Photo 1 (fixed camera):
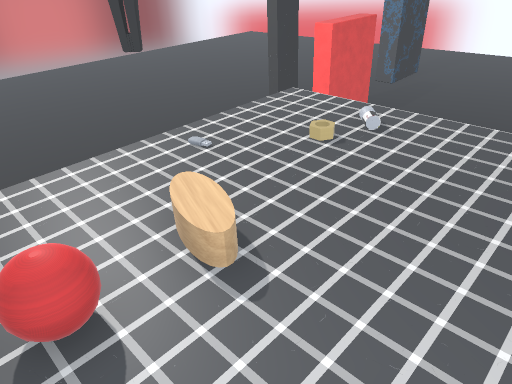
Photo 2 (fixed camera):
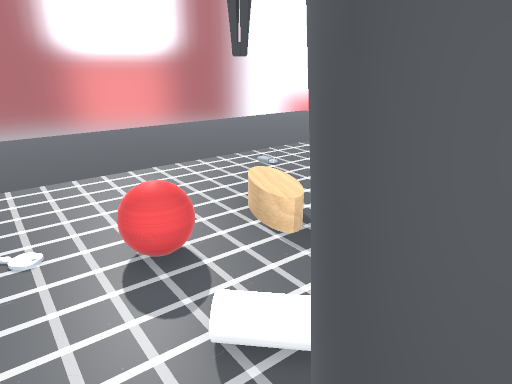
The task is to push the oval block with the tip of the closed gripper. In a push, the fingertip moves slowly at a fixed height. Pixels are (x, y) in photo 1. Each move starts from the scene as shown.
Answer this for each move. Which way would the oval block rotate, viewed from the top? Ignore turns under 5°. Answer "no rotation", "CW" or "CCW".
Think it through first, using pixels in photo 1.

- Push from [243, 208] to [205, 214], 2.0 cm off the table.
Center of mass: [202, 214]
The line of the push goes through the center of mass.
That leaves almost no lever to turn it.
Answer: no rotation

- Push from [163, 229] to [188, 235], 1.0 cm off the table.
Center of mass: [202, 214]
Looking along the push, its line passes 2.5 cm right of the center of mass.
Pushing on the right turns it counterclockwise.
Answer: CCW
